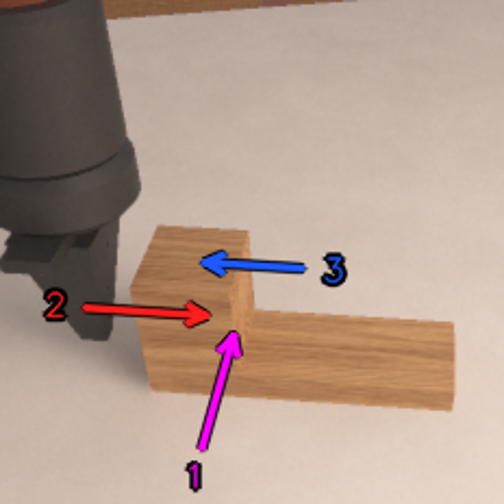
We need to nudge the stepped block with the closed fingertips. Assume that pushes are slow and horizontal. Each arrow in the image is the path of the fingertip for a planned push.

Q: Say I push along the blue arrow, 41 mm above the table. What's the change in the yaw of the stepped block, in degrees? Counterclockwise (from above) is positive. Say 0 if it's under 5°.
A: 17
